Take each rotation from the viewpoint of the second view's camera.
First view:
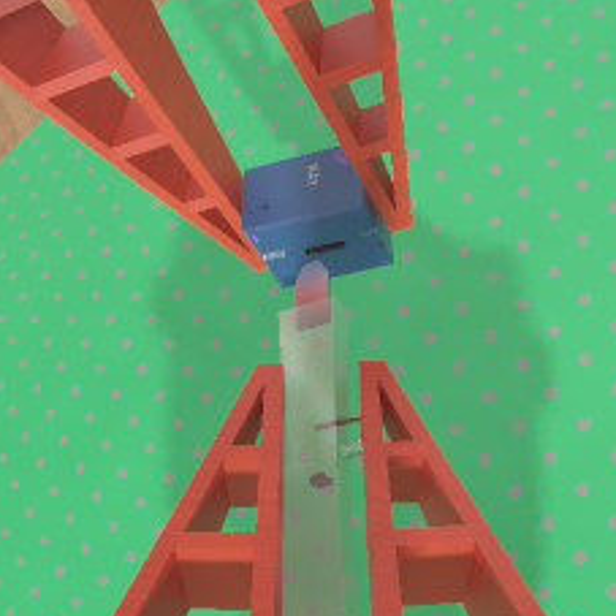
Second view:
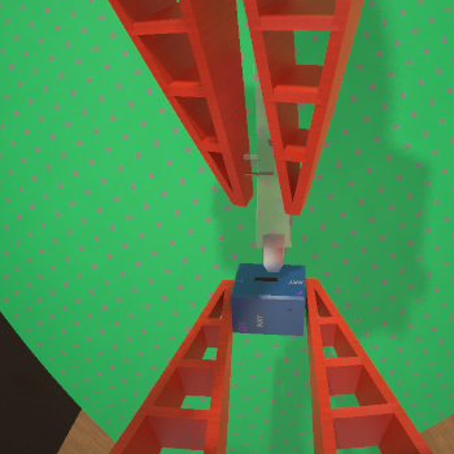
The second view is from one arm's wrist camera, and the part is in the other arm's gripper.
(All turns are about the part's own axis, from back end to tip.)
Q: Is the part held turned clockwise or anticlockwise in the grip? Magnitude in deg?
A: Anticlockwise, 26°
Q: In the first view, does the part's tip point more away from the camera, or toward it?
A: Away
